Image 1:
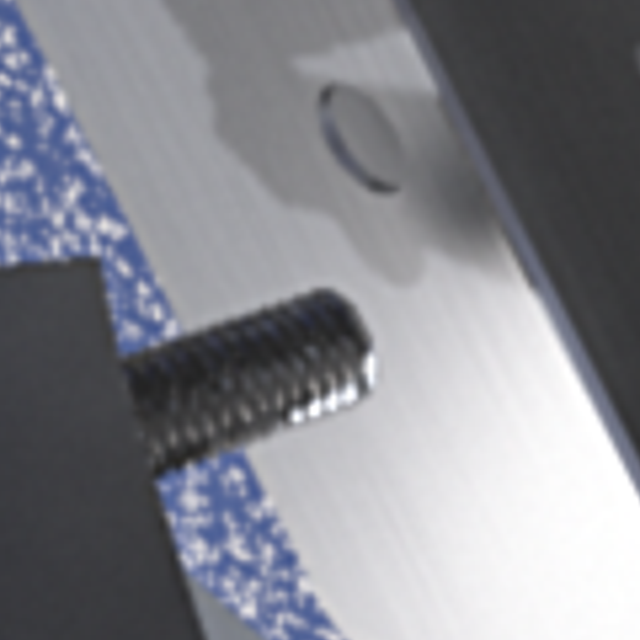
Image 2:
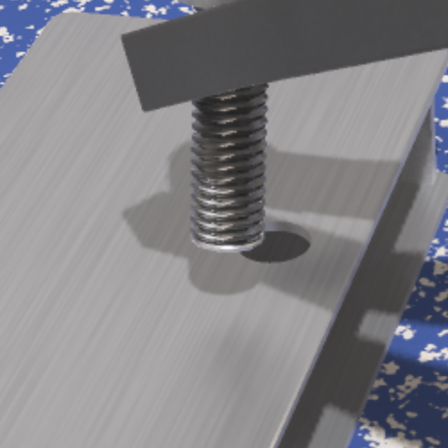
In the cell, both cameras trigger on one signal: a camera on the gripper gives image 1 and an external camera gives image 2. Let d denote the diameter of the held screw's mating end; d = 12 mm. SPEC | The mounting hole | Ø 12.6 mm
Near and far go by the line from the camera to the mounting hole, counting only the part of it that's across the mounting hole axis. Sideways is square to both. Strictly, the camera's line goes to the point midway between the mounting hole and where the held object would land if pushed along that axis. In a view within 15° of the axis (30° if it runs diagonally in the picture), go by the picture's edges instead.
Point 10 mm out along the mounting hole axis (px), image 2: (269, 190)
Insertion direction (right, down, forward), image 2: [0.09, 0.87, 0.48]
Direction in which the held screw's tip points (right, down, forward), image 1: [0.89, -0.21, 0.40]
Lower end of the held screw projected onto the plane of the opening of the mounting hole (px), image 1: (423, 289)
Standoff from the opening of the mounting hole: 11.0 mm
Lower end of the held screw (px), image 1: (343, 343)
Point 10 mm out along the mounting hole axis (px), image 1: (284, 185)
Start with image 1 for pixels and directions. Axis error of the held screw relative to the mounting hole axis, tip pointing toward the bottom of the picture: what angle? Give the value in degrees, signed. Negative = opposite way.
12
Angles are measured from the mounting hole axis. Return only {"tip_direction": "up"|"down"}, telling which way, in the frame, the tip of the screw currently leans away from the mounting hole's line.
{"tip_direction": "down"}
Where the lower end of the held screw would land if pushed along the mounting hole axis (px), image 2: (231, 297)
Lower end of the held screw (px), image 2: (227, 239)
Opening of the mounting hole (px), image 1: (360, 139)
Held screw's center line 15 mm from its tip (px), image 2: (228, 149)
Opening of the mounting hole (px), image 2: (273, 241)
